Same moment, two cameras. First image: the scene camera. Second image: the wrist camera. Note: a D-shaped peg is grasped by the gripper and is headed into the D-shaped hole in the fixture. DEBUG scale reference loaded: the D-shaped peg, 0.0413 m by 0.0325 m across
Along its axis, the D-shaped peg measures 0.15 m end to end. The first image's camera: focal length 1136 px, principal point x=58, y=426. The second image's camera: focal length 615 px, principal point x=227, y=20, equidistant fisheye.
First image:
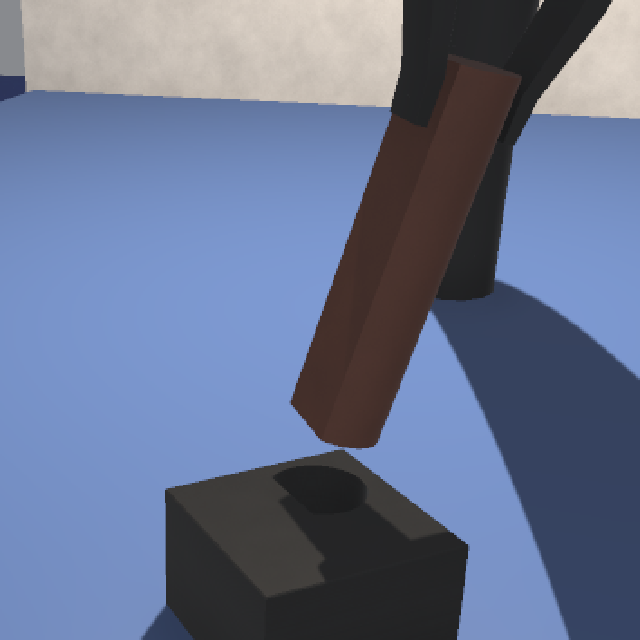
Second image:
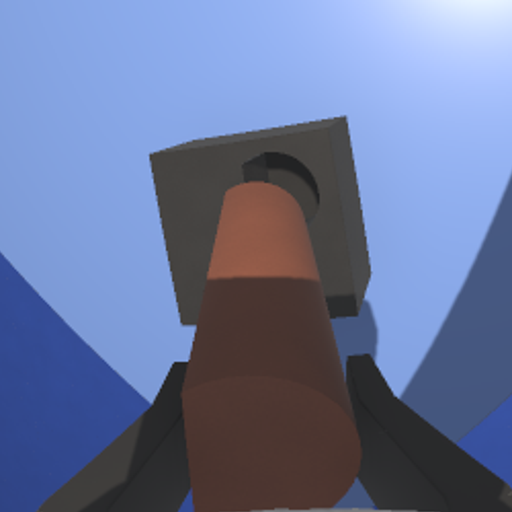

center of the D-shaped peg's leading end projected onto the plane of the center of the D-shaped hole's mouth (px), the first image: x=325, y=495
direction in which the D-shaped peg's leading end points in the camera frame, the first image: [-0.22, 0.88, 0.43]
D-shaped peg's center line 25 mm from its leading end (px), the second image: x=255, y=249
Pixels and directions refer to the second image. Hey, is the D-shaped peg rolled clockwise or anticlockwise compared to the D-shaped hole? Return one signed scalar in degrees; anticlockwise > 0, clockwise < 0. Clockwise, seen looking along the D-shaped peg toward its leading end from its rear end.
-7.8
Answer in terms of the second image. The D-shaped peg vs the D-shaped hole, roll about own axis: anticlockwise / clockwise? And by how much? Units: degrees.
7.8 degrees clockwise
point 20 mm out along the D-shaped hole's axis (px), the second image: x=262, y=207
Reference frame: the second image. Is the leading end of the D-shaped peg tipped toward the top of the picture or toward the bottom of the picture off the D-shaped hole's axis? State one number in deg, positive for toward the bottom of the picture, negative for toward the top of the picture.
-2.3
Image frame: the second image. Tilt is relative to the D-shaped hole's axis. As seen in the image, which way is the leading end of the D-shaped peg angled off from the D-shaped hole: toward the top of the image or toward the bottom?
top
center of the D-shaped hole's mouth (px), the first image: x=317, y=489
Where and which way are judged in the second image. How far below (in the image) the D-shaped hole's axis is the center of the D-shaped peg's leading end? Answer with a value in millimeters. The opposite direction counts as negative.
6.3
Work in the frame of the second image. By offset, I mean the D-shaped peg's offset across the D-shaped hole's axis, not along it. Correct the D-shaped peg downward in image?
No
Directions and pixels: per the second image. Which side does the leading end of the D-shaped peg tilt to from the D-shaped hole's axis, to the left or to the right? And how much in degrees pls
15.8 degrees left
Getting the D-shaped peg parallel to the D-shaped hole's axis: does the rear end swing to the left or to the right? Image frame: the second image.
left
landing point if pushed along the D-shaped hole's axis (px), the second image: x=276, y=210
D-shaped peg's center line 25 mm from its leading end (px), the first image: x=350, y=370
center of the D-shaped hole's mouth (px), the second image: x=273, y=197
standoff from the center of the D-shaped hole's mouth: 34.4 mm
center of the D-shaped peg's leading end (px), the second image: x=256, y=229
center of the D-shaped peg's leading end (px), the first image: x=330, y=424
